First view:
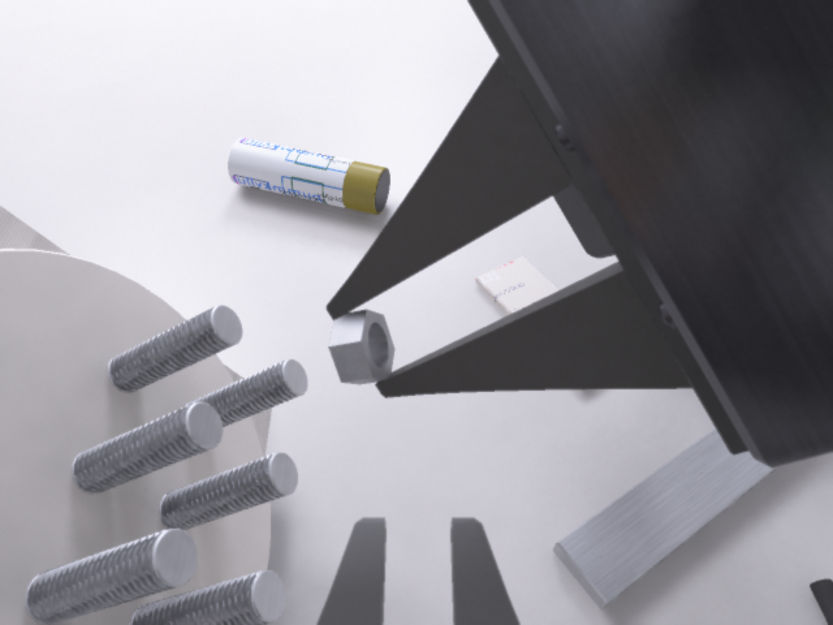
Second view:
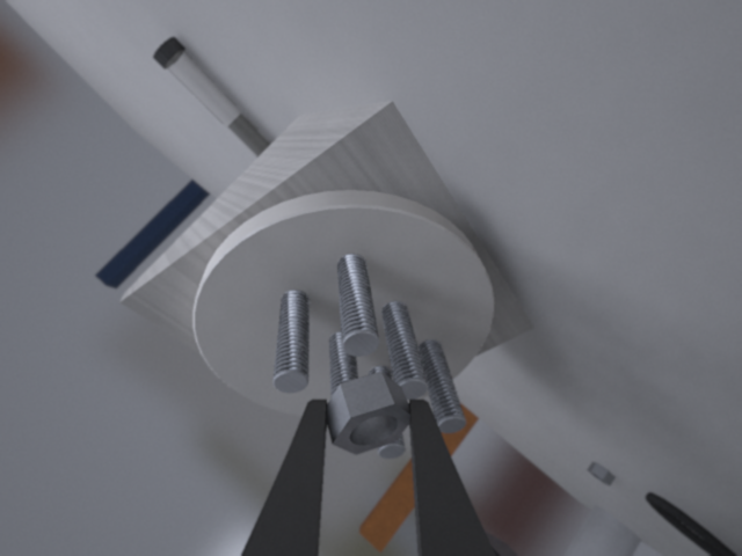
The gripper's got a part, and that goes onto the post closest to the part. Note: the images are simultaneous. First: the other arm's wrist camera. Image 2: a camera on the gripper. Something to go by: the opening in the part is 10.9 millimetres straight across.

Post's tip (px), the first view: (296,376)
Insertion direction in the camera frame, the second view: [-0.10, -0.62, 0.78]
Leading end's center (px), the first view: (347,350)
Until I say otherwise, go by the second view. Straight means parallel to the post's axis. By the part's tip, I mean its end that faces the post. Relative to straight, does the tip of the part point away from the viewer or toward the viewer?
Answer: toward
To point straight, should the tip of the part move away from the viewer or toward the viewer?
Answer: away
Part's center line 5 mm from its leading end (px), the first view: (365,347)
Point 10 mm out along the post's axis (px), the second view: (364,376)
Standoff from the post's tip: 16 mm
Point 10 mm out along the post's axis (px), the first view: (328,362)
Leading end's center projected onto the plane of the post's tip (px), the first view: (295,372)
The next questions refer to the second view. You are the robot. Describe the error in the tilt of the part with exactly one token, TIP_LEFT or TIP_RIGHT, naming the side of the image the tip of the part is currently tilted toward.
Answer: TIP_LEFT
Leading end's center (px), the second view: (362,397)
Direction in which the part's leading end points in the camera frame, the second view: [-0.30, -0.61, 0.73]
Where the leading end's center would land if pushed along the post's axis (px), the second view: (357,344)
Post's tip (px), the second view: (361,345)
